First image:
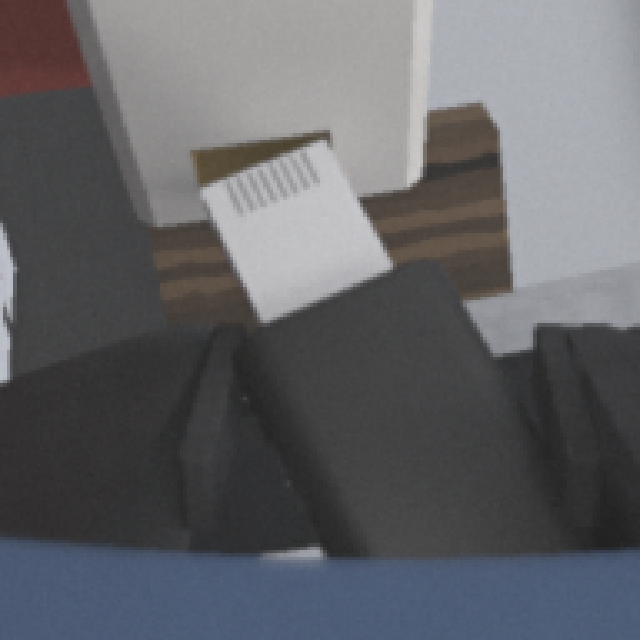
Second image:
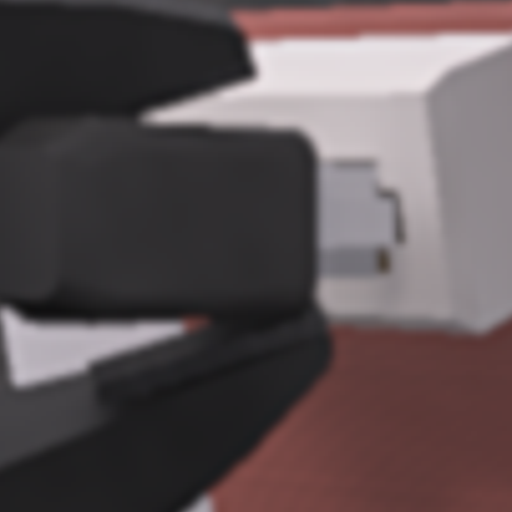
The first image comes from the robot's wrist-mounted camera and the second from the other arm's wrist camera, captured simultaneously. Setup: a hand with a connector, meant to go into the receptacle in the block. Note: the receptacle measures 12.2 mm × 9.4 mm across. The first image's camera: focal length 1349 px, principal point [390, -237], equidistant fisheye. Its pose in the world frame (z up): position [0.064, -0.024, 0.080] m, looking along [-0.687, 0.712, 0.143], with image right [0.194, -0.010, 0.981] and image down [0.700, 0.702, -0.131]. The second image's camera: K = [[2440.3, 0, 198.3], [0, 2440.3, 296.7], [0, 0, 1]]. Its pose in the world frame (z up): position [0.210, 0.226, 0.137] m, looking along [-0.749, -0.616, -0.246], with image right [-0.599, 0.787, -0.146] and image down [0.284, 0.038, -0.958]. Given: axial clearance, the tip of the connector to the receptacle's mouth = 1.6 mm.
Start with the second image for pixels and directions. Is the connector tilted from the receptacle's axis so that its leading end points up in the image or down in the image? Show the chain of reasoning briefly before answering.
Leading end at [352, 220]
50 mm back along its center line: [23, 223]
If it were straight, that would be at [39, 368]
The difference has a component of 137.8 px up in the image
At about 11.39 px/mm, that's 137.8 / 11.39 = 12.1 mm
Its rear end leans asin(12.1 / 50) = 14° that way, so its leading end points down in the image
Answer: Down

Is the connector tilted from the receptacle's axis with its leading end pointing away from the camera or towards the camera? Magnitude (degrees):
Away, 5°

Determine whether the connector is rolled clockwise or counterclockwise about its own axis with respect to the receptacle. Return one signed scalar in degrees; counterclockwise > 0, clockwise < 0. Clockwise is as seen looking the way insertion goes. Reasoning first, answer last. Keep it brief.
Across its leading end, its midline runs from [352, 276] to [353, 164]
Matched to the receptacle, that would run from [351, 276] to [353, 164]
So it's rolled about 1° counterclockwise
Answer: 1
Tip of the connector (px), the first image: [265, 179]
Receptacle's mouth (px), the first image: [263, 159]
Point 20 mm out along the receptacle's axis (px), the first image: [299, 371]
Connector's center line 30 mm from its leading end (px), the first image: [419, 478]
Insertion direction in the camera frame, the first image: [-0.19, -0.70, 0.69]
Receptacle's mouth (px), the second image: [355, 215]
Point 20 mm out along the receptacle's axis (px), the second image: [242, 268]
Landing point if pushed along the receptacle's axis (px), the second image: [361, 216]
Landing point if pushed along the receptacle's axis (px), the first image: [262, 164]
